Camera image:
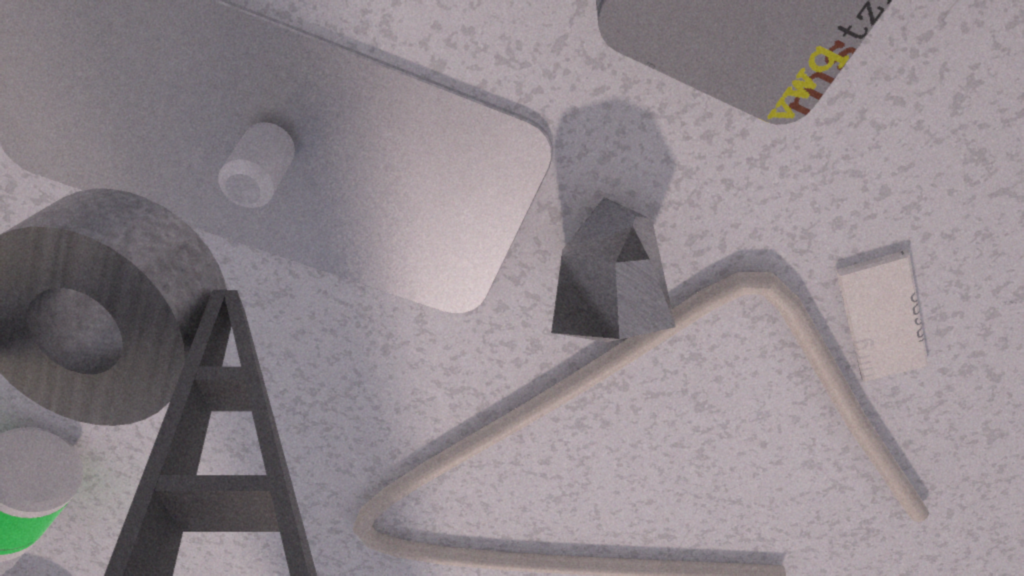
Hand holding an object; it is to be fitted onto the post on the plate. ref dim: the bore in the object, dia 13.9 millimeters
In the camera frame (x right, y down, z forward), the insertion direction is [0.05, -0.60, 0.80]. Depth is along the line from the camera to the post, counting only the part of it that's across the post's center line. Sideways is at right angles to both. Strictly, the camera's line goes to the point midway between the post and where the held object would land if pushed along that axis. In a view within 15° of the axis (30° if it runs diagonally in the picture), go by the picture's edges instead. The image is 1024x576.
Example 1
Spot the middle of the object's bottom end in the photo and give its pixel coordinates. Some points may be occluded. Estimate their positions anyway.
(130, 285)
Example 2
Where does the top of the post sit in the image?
(243, 189)
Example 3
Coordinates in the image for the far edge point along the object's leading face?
(89, 349)
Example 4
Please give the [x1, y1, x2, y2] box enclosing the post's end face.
[225, 173, 260, 204]
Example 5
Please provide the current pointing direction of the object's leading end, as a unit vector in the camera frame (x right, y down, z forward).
[0.13, -0.46, 0.88]
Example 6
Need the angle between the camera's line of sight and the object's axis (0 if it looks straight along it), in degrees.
42°
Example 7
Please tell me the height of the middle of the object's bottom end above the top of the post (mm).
38.8 mm
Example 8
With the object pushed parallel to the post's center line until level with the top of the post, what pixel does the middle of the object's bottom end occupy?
(214, 163)
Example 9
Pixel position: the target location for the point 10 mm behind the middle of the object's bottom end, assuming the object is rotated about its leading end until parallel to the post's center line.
(102, 326)
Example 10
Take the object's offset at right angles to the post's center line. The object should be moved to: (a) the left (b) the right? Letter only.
b
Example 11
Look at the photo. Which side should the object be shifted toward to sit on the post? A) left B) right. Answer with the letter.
B
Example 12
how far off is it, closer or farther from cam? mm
closer, 1.6 mm
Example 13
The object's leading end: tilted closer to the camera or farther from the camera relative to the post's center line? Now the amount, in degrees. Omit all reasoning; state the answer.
farther, 5°
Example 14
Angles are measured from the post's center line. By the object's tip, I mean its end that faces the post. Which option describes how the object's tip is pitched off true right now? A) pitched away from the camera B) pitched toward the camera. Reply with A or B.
A
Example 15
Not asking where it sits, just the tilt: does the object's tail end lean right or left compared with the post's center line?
left
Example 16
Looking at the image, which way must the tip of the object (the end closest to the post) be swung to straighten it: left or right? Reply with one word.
left
